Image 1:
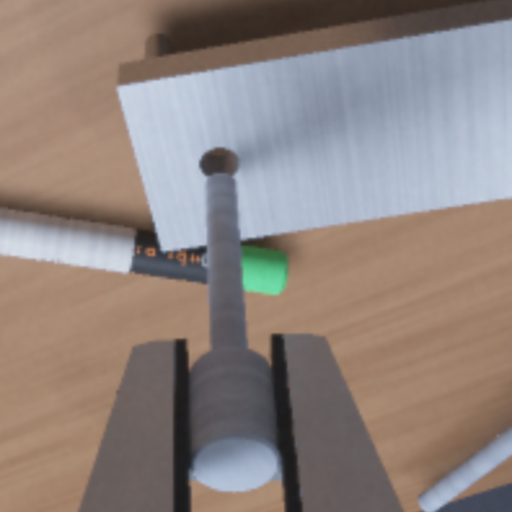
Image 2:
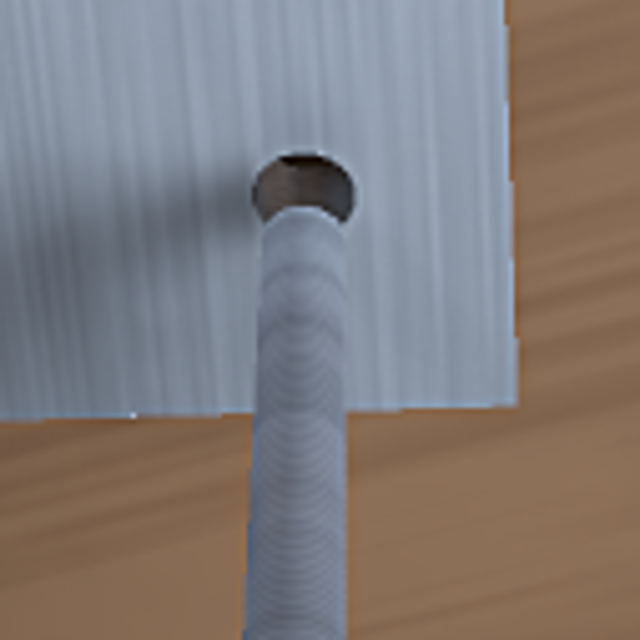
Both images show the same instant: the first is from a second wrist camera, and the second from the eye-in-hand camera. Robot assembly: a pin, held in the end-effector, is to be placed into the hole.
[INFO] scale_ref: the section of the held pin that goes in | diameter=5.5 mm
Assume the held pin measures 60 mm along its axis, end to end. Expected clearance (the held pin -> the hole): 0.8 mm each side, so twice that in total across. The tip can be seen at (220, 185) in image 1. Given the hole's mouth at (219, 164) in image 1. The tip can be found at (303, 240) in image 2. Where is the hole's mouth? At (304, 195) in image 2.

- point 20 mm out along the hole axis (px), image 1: (223, 237)
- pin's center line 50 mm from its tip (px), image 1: (232, 407)
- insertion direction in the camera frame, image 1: [-0.03, -0.62, 0.79]
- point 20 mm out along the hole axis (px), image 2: (299, 411)
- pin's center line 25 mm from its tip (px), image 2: (296, 536)
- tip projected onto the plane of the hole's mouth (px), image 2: (304, 187)
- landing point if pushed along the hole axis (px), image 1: (219, 167)

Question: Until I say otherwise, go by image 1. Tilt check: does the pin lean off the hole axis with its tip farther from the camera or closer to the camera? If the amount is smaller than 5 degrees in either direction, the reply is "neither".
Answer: neither

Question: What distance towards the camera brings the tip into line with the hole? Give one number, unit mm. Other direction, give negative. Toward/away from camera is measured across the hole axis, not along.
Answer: 0.7

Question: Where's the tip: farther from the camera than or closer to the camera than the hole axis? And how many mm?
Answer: farther, 0.7 mm

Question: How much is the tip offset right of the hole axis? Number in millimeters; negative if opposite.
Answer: 0.0
